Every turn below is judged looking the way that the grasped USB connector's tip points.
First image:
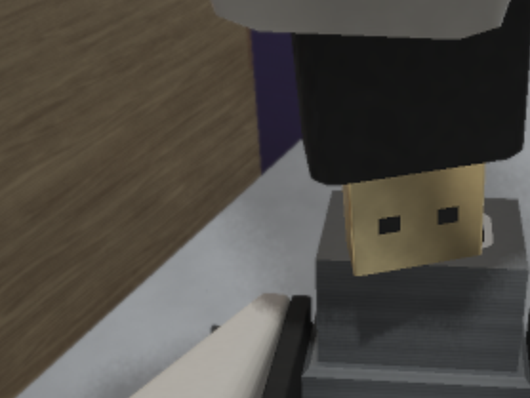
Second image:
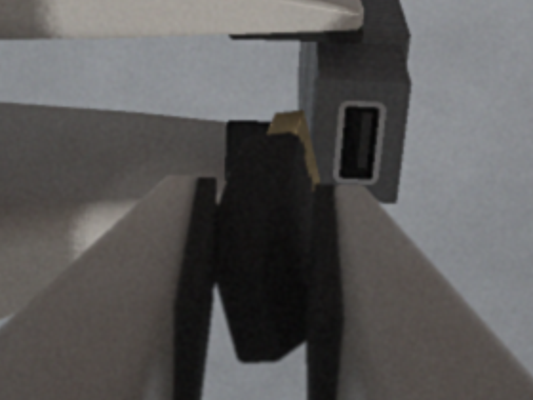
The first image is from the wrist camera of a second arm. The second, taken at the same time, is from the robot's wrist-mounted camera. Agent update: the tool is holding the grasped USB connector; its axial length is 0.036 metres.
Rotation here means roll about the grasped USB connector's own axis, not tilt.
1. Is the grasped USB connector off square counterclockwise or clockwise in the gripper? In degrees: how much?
15° counterclockwise
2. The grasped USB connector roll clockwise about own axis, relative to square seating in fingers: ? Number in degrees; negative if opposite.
-15
